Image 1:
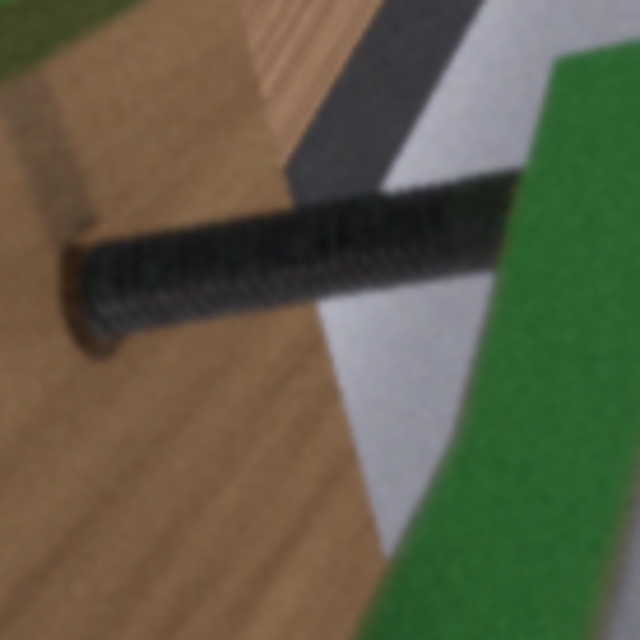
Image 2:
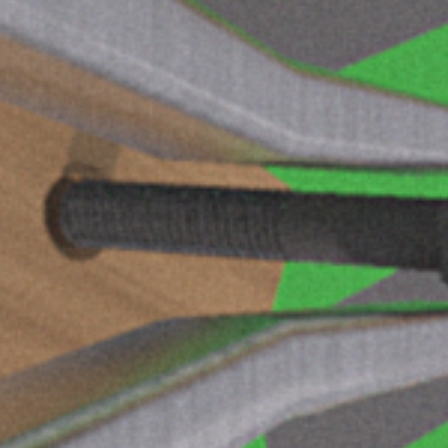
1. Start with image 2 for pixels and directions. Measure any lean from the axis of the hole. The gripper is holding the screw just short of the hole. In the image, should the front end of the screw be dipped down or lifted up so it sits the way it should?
down

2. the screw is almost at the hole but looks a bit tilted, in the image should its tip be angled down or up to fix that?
its tip should be angled down.

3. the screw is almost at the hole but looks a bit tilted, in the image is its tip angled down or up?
its tip is angled up.
